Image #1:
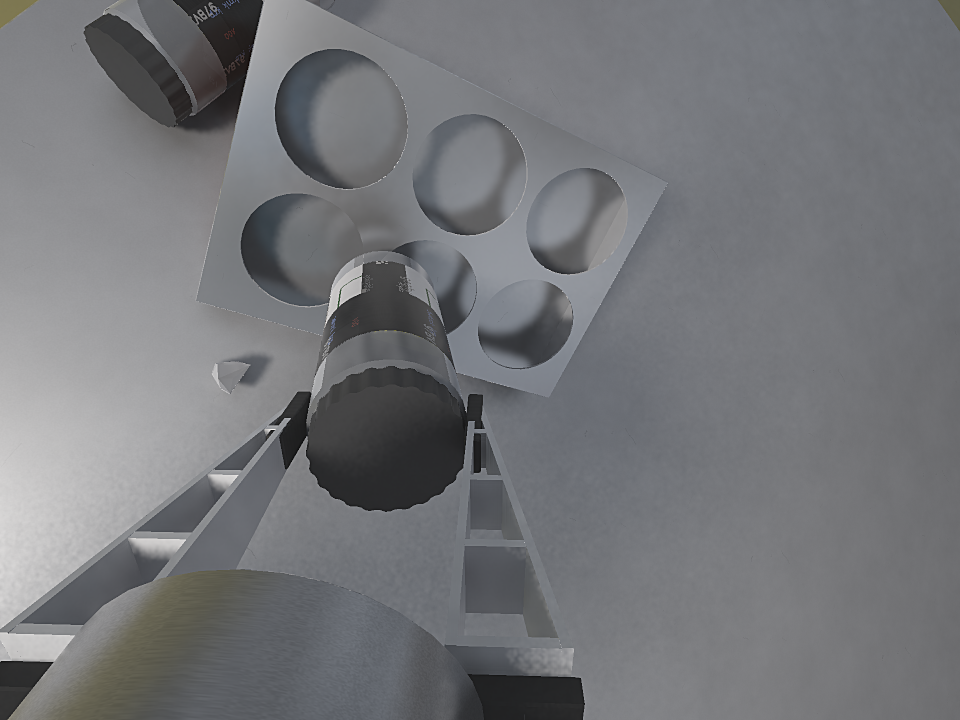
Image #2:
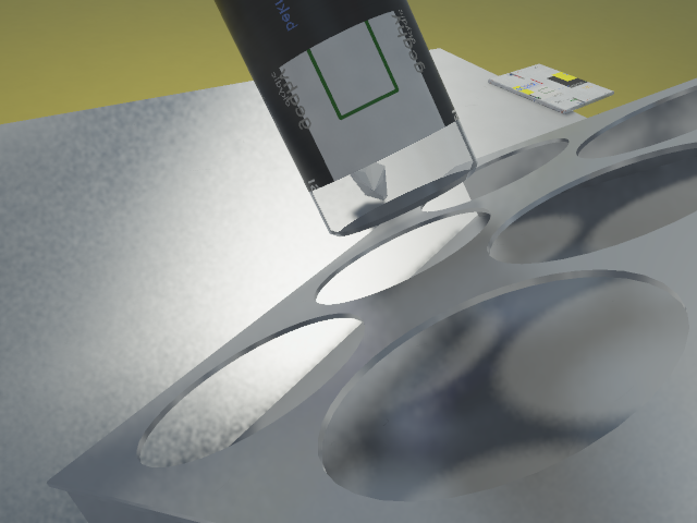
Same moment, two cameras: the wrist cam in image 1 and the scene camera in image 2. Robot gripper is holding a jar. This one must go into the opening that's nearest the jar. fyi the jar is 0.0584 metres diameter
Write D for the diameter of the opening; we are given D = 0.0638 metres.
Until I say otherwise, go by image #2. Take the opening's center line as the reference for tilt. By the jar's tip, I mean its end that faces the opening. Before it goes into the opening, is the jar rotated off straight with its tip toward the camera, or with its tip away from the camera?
It's rotated with its tip toward the camera.
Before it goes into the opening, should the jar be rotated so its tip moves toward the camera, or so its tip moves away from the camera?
It should be rotated so its tip moves away from the camera.
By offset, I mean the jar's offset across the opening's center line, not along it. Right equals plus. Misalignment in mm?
9.2 mm
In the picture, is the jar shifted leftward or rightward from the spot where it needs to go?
It's shifted rightward.
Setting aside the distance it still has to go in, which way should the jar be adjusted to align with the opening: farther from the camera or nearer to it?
Nearer
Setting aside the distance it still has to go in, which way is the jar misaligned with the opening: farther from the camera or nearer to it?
Farther
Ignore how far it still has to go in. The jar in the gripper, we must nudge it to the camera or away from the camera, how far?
To the camera, 22.5 mm.
